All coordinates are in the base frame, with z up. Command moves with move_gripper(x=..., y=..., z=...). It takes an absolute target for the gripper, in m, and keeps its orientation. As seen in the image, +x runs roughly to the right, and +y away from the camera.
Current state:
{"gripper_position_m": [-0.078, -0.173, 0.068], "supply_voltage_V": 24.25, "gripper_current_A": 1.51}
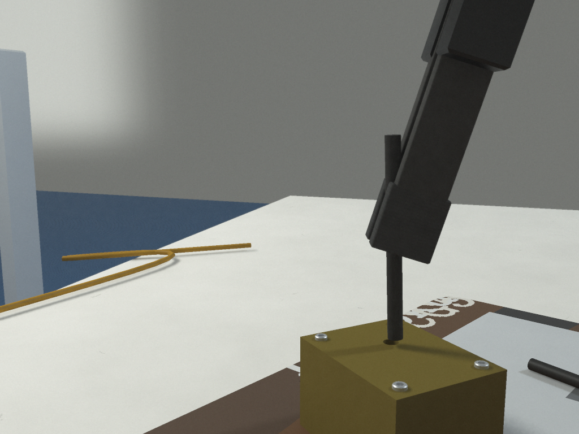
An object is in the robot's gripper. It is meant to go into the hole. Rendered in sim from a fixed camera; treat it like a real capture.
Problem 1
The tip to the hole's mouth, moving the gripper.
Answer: move_gripper(x=-0.079, y=-0.170, z=0.065)

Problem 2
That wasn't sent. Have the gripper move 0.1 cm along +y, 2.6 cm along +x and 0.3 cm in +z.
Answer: move_gripper(x=-0.052, y=-0.172, z=0.071)

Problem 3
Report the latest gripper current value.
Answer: 1.51 A
